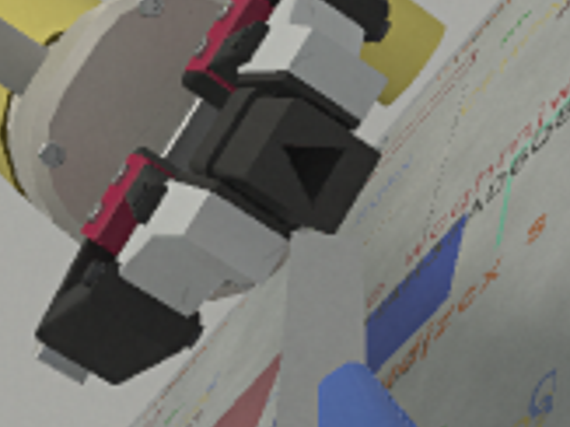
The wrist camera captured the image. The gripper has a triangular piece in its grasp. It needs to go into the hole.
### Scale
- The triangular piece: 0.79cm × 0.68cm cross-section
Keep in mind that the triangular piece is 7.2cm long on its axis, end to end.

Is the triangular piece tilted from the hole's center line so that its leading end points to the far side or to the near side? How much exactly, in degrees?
13° to the far side
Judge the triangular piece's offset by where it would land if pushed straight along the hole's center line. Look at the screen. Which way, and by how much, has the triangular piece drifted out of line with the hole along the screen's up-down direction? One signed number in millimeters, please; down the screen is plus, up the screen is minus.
+10.3 mm
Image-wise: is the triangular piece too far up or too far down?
Too far down
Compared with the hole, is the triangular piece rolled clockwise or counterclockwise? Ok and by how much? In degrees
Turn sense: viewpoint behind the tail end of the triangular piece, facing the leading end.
0°
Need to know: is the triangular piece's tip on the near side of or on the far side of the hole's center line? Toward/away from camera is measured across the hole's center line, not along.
near side
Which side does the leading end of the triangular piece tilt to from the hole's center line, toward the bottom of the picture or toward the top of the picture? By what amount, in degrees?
20° up
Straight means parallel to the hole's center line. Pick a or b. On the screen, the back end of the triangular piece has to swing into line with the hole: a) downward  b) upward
b
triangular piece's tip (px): (324, 252)
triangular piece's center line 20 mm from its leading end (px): (322, 329)
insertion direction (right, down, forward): [-0.30, 0.02, 0.95]
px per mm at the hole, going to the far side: 6.6
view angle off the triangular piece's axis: 22°
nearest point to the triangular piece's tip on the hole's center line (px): (420, 184)
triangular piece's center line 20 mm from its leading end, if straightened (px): (383, 274)
